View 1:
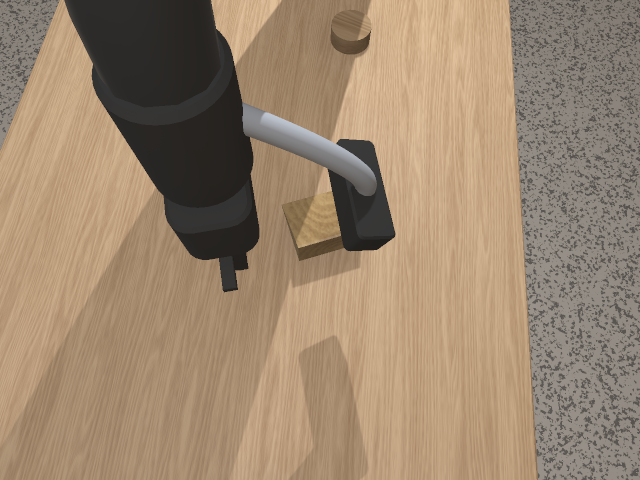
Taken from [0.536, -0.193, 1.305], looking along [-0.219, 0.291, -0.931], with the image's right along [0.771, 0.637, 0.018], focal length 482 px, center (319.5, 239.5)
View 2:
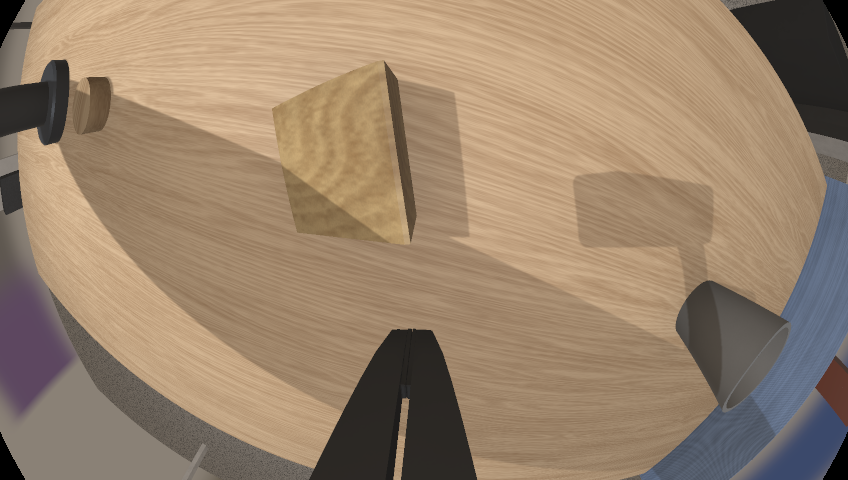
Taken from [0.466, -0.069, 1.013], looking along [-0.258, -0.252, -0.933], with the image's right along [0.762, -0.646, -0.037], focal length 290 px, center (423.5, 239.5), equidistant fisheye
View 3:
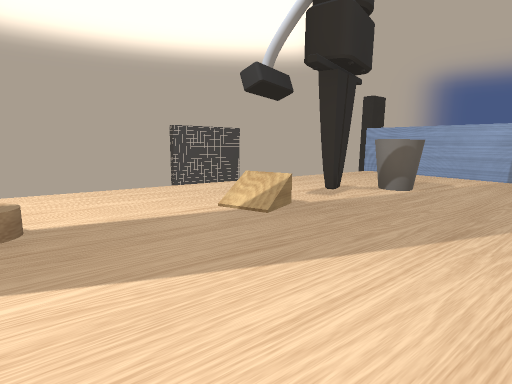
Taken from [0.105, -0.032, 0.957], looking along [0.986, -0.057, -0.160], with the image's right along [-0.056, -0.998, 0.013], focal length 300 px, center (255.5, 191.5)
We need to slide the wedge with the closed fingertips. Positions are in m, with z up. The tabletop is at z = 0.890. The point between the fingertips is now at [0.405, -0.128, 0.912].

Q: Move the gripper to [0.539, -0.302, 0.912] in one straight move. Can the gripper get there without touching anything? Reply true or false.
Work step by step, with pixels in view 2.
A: Path of the gripper's tip: [412, 335] to [701, 357]
Height above the table: 0.022 m to 0.022 m
After 0.163 m, a finger hits the cup at [727, 399].
Answer: false
